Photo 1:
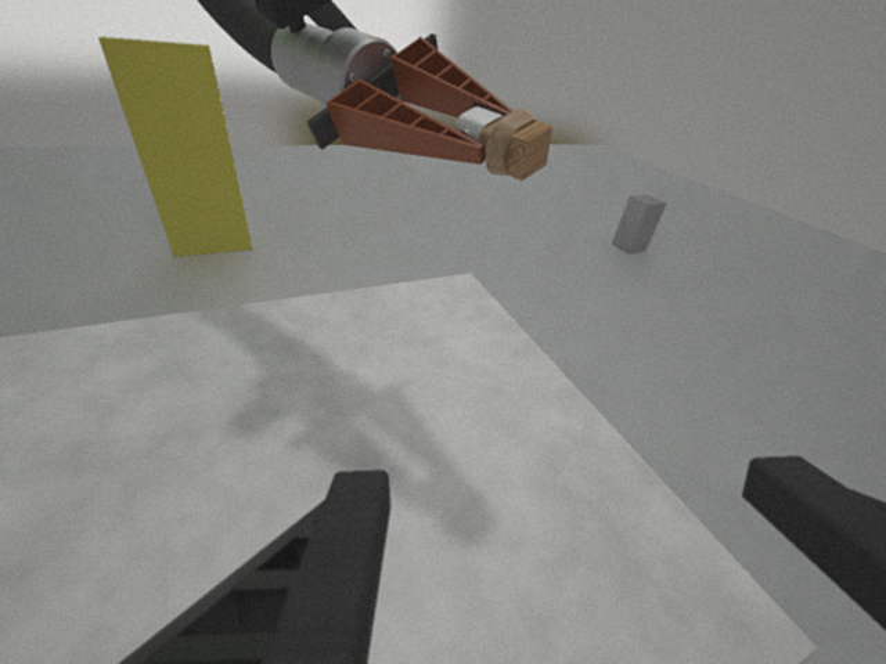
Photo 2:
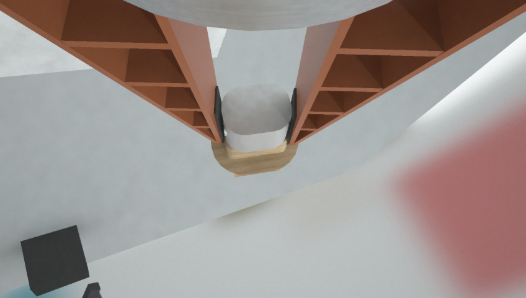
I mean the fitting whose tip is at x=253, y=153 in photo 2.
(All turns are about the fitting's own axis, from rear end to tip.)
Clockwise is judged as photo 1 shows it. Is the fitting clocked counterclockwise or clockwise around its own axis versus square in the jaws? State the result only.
Clockwise
